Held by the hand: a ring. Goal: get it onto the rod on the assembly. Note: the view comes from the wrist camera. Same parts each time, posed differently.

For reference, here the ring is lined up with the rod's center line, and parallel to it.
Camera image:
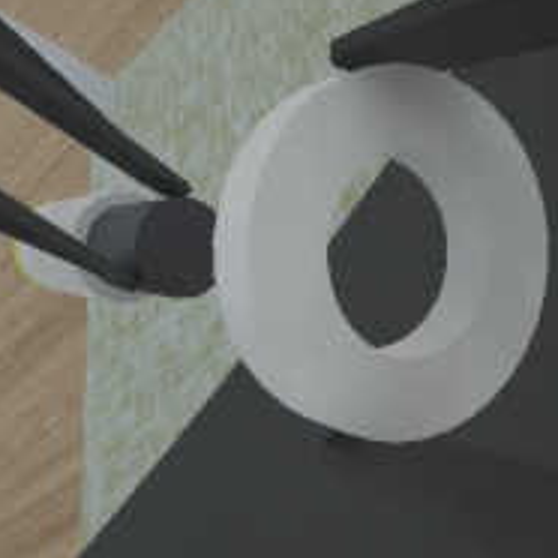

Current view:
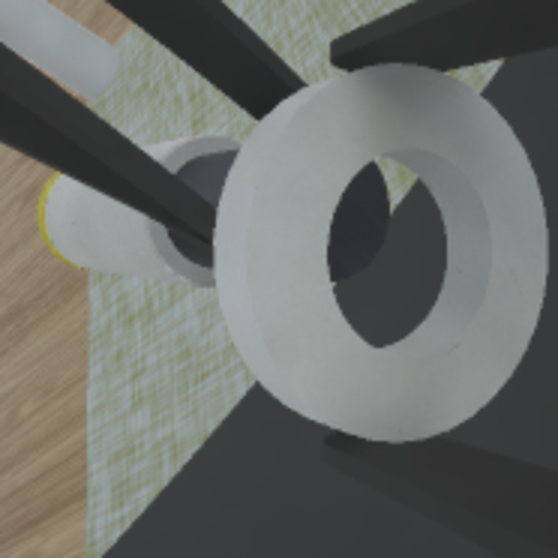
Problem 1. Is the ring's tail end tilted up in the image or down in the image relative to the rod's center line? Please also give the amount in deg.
1° up

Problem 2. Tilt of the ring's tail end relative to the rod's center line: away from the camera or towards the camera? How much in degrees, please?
2° towards

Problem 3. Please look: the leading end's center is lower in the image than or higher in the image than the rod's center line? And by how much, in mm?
5.8 mm lower

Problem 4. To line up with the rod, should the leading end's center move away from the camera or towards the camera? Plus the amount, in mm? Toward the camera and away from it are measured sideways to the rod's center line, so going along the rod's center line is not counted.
0.2 mm towards

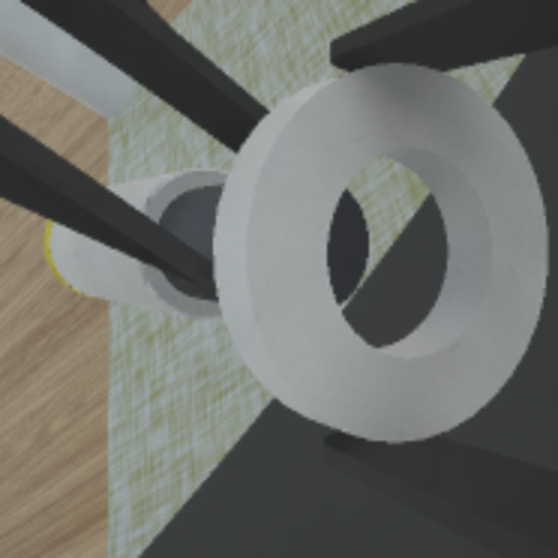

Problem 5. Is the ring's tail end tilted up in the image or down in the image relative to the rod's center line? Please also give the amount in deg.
0°

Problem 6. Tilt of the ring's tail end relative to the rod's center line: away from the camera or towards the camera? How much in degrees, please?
0°

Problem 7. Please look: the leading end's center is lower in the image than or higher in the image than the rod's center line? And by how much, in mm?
0.9 mm lower

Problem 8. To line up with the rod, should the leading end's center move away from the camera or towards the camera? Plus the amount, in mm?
1.9 mm towards

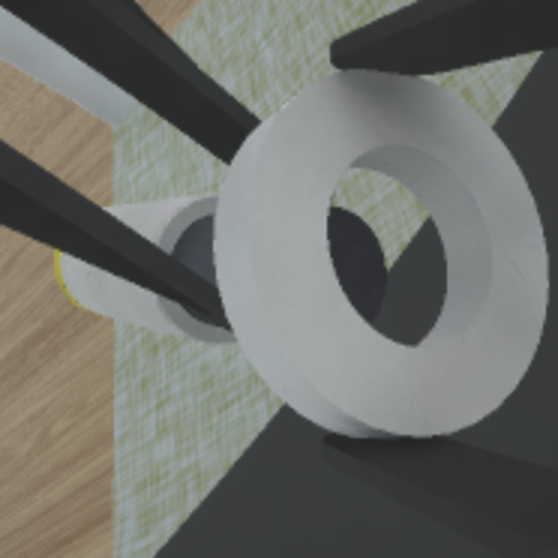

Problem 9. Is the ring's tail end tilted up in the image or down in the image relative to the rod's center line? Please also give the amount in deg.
14° up

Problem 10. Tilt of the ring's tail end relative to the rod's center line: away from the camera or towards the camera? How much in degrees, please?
0°

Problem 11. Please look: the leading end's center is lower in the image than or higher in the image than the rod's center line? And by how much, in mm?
2.6 mm higher

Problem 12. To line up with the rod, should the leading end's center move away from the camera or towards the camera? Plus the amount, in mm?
0.6 mm away

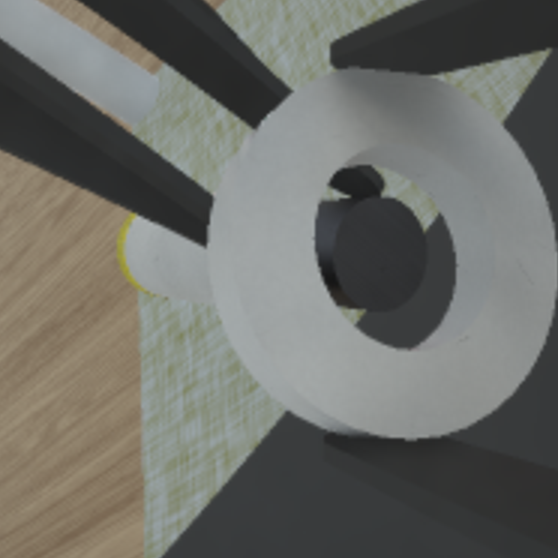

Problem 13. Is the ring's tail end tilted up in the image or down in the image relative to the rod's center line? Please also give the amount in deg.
11° up

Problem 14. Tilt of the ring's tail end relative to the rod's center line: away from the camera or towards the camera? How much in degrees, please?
7° towards

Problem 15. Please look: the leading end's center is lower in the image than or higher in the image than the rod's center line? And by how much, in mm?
0.8 mm lower

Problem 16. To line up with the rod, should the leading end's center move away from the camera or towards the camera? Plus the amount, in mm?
24.6 mm away

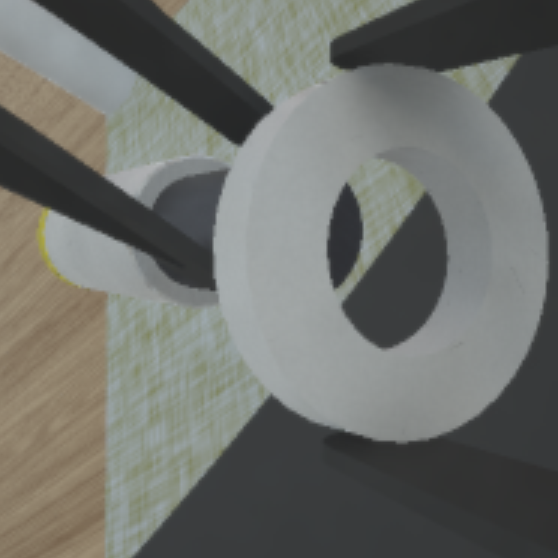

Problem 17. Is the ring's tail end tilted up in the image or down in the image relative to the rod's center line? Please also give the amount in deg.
3° up

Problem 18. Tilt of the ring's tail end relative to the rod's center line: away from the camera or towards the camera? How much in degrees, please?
0°

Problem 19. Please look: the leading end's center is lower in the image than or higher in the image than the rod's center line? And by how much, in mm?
3.3 mm lower

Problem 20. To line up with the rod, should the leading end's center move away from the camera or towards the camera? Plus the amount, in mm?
3.8 mm towards

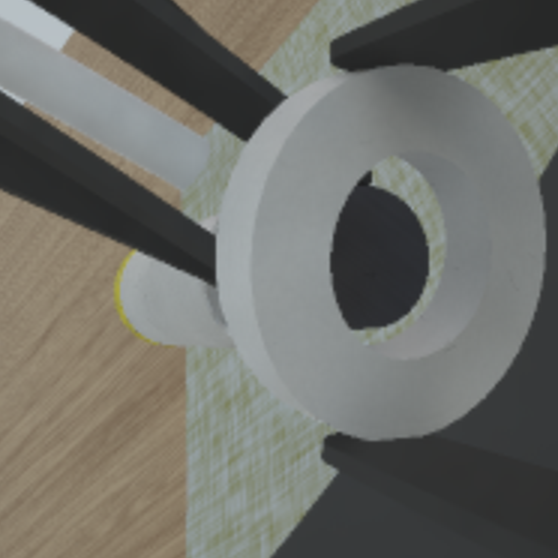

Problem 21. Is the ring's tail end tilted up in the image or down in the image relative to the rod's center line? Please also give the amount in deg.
11° down

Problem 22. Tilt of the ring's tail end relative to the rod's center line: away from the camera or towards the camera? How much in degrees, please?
5° away

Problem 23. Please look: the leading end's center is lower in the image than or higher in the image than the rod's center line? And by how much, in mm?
0.9 mm higher

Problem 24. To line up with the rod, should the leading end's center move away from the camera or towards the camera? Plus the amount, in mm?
4.9 mm away

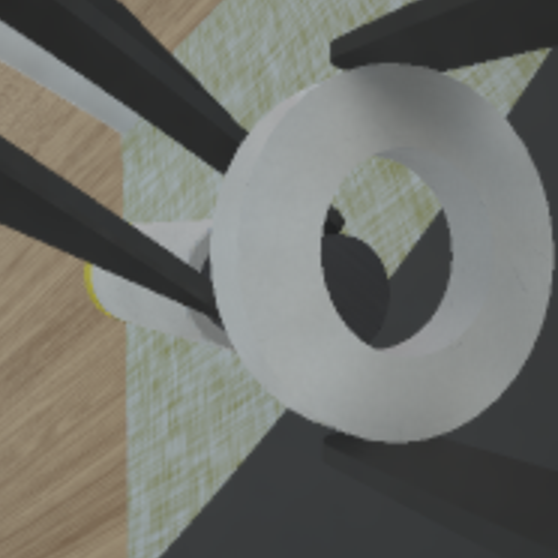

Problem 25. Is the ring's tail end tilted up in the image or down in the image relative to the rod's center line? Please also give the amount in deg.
1° up

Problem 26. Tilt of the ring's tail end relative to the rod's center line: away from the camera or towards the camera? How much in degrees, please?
4° towards

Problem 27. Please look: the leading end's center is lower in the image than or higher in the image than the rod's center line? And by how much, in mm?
6.5 mm higher

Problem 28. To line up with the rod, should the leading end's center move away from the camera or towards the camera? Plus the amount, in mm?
13.8 mm away
